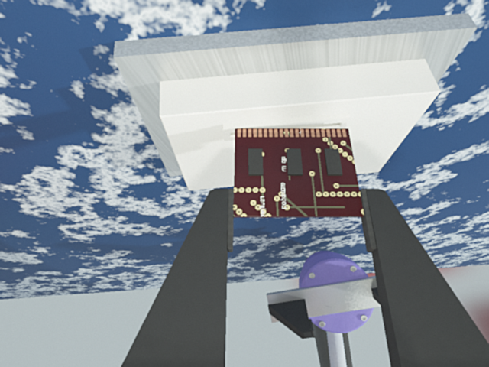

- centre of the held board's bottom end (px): (291, 129)
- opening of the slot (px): (285, 129)
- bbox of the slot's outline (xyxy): [230, 123, 340, 136]
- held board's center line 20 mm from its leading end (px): (295, 175)
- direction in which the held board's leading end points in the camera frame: [0.00, -0.89, 0.45]
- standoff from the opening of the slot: 2.4 mm
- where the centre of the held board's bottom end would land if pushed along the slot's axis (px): (290, 124)

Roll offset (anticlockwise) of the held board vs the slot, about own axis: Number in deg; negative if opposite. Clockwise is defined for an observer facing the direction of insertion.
-1

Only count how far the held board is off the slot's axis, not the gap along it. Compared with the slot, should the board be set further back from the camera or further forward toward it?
Further back

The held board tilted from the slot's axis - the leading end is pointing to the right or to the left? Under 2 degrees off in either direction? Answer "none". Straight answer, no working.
right

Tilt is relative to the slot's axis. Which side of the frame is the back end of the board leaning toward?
Left
